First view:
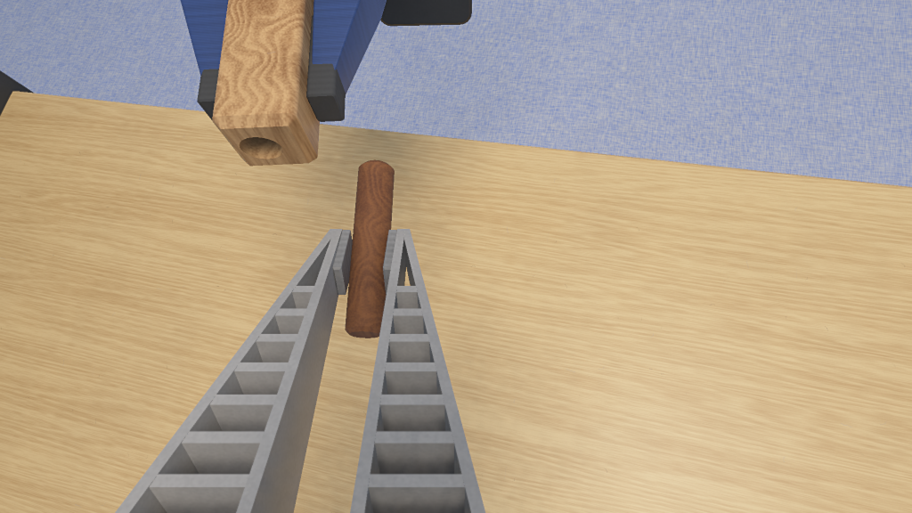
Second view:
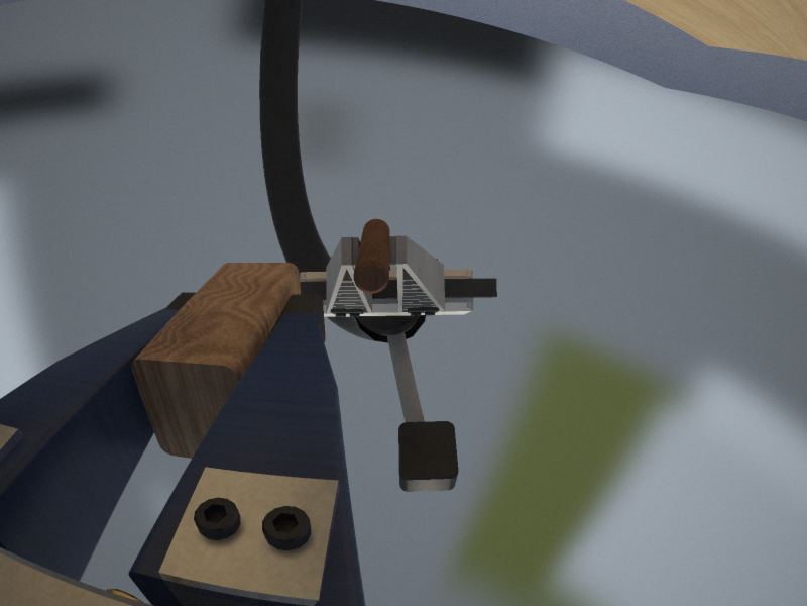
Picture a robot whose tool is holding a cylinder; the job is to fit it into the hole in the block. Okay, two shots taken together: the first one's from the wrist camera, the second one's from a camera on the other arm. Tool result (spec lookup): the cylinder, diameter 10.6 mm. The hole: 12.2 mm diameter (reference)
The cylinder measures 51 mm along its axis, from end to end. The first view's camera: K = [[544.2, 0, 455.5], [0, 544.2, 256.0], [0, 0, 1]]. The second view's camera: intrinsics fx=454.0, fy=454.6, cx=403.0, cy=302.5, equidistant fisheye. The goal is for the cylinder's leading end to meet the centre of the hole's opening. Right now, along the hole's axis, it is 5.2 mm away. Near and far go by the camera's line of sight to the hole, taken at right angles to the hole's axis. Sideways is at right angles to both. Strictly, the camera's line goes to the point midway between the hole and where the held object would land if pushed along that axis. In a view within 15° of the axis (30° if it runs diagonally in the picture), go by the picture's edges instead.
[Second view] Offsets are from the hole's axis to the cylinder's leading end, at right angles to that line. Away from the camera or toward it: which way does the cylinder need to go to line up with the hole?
away

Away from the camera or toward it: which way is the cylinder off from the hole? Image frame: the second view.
toward

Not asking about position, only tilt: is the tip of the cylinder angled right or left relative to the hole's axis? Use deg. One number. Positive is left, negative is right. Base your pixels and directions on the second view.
-2

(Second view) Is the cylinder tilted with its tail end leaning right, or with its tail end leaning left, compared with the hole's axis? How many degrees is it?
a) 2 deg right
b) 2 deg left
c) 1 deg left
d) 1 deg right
b

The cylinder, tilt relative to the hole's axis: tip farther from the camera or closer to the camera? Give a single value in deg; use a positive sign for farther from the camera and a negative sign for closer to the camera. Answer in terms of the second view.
-2

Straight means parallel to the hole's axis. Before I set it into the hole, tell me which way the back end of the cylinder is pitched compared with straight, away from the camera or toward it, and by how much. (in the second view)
Away from the camera by 2°
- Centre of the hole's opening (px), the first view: (261, 148)
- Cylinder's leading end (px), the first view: (376, 167)
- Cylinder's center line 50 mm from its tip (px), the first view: (365, 332)
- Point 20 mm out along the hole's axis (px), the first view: (255, 210)
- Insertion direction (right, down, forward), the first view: [-0.03, -0.94, 0.33]
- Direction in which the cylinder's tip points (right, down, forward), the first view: [0.01, -0.94, 0.35]
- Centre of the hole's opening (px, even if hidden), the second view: (258, 298)
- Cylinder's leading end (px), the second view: (371, 278)
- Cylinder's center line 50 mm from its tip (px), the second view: (376, 231)
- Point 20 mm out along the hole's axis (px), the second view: (276, 272)
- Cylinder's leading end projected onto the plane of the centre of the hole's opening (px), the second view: (369, 285)
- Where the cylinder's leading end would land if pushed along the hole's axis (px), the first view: (377, 151)

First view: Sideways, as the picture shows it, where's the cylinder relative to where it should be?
Too far right

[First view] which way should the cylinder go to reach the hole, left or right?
left
